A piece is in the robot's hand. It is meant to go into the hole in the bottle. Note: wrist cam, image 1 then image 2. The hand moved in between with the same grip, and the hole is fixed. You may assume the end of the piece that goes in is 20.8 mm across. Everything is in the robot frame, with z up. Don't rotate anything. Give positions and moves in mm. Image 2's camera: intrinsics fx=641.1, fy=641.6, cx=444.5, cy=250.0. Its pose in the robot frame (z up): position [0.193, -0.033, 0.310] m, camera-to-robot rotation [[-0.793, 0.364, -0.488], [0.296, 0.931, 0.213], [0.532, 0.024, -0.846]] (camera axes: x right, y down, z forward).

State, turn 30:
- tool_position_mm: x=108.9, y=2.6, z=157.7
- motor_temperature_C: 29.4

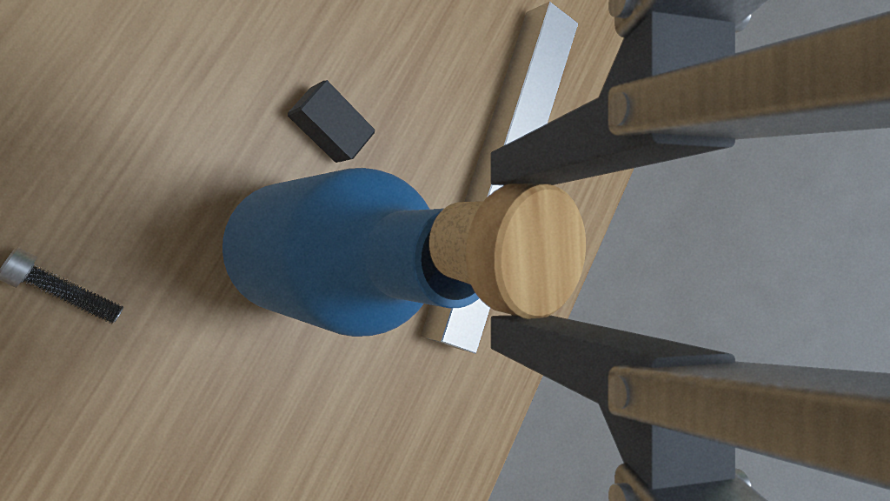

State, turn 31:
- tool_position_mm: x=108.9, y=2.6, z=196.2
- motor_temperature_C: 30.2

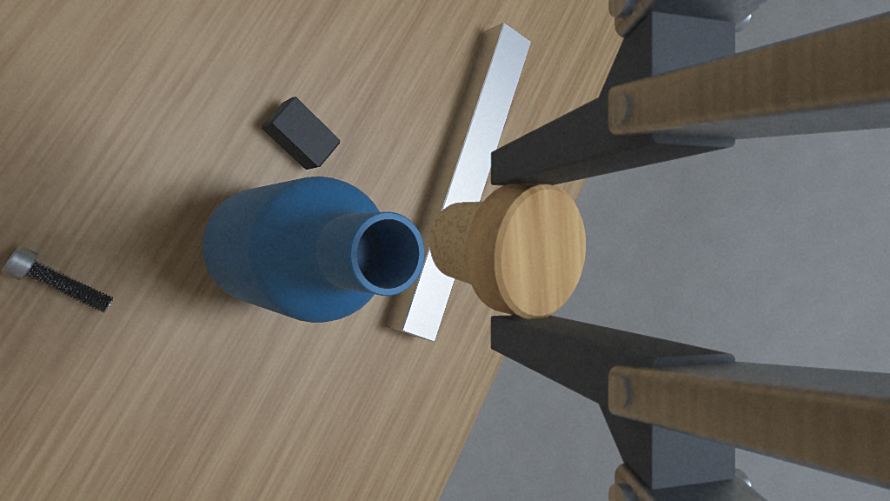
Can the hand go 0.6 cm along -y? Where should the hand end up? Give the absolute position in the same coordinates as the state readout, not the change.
x=108.9, y=-3.4, z=196.2

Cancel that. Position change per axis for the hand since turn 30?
x=0.0, y=0.0, z=38.5

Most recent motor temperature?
30.2 C

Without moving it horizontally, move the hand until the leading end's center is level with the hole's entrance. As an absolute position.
x=108.9, y=2.6, z=151.3
